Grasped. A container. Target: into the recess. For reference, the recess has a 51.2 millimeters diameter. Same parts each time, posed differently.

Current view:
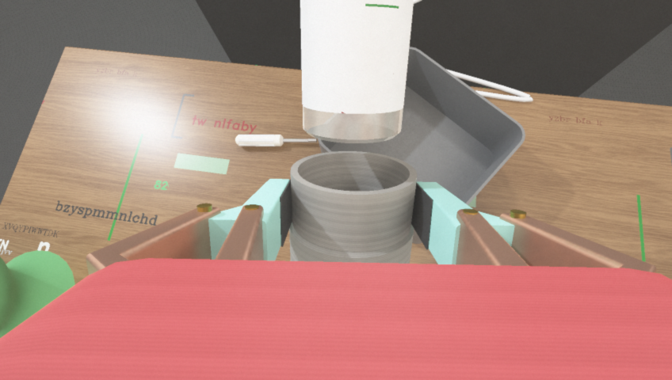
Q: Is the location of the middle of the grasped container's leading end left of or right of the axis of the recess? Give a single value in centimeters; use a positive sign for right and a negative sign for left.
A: -0.15
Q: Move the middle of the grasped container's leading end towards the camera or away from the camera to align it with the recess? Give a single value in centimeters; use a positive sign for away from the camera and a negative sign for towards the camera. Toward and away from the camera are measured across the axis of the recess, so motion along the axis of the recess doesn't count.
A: -0.23
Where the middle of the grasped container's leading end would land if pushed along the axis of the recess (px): [350, 167]

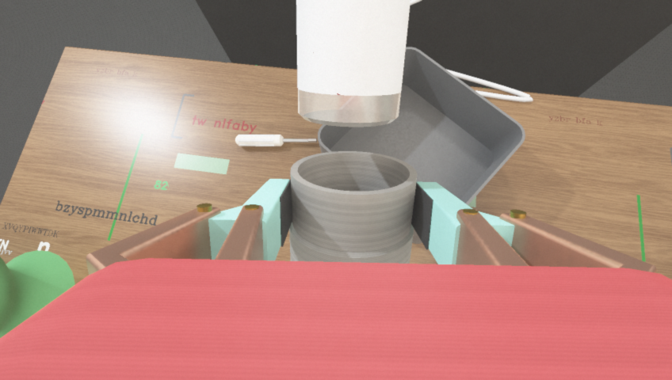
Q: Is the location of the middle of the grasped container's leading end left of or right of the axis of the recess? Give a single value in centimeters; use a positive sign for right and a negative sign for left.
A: -0.33
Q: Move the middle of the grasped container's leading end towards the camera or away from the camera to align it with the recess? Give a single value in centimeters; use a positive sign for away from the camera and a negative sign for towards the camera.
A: -0.13
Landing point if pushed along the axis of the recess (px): [346, 167]

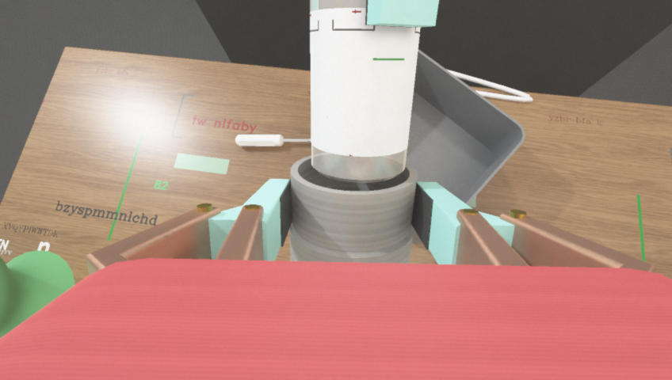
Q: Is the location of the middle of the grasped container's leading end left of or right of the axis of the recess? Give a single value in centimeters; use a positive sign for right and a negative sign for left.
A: 0.20
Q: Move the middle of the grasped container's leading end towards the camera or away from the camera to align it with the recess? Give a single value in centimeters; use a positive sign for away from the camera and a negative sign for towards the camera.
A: -0.28
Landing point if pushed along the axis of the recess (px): [357, 167]

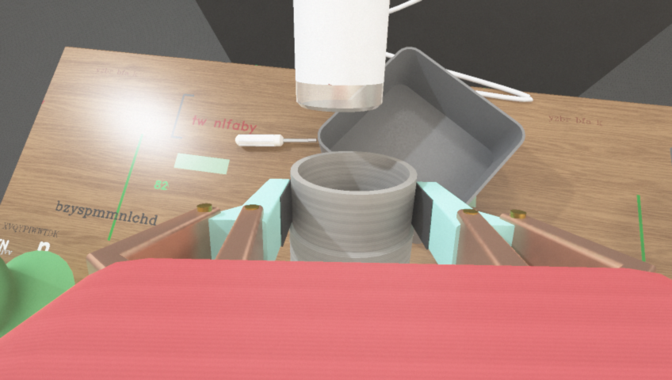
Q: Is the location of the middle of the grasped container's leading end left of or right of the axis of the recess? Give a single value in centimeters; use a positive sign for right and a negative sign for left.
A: -0.79
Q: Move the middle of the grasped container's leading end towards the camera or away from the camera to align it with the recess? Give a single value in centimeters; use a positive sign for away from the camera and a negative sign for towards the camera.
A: -2.75
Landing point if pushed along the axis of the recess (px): [338, 151]

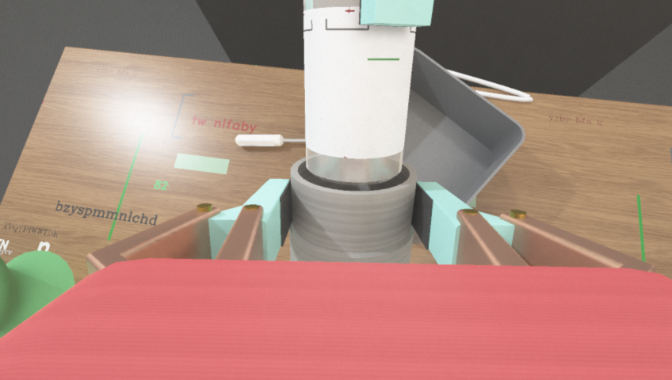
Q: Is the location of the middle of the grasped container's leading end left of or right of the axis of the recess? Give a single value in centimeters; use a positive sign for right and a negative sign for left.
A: 0.00
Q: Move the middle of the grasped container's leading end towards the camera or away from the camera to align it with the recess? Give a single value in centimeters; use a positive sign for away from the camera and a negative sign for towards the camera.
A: 0.00
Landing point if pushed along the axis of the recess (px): [353, 169]

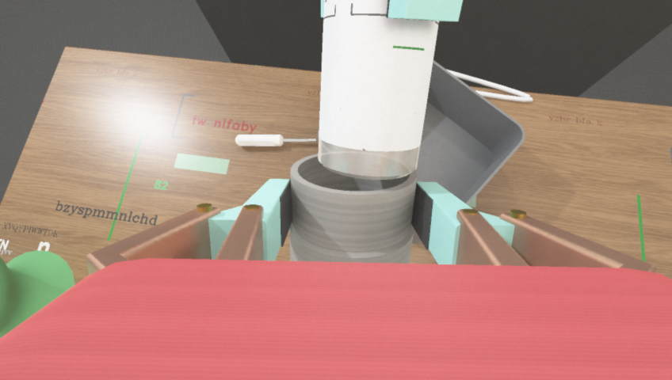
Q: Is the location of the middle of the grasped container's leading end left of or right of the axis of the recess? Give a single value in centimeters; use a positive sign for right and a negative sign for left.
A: 0.59
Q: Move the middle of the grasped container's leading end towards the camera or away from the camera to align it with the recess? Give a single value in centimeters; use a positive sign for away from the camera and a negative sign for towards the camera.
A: 0.37
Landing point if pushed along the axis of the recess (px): [366, 172]

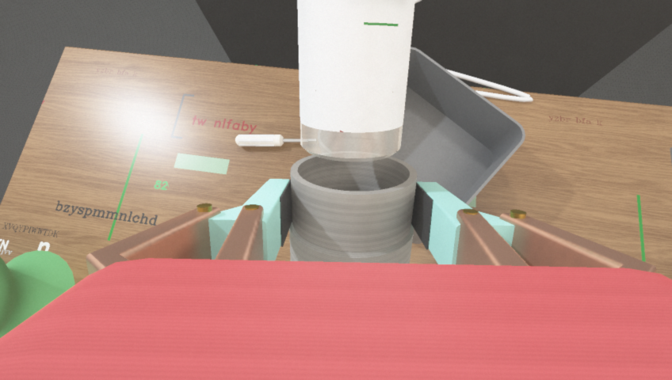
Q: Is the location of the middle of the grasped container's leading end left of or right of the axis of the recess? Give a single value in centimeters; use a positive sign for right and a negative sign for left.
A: -0.18
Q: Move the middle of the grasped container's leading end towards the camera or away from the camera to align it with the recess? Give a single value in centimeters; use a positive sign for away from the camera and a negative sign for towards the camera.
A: 0.29
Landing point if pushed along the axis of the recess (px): [349, 171]

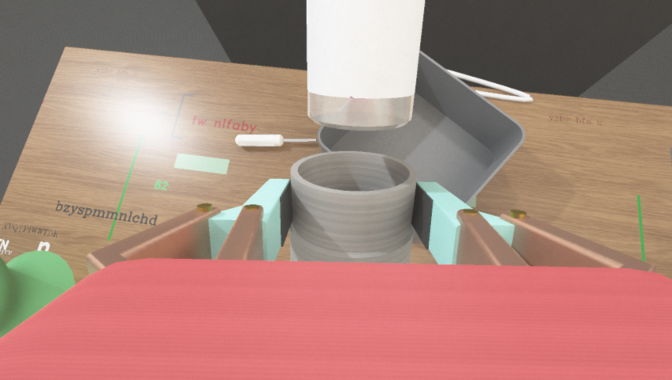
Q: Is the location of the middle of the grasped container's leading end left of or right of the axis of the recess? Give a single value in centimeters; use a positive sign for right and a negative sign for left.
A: 0.16
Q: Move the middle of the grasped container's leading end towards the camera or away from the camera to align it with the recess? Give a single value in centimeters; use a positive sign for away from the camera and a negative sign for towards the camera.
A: 0.32
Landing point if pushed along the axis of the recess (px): [356, 171]
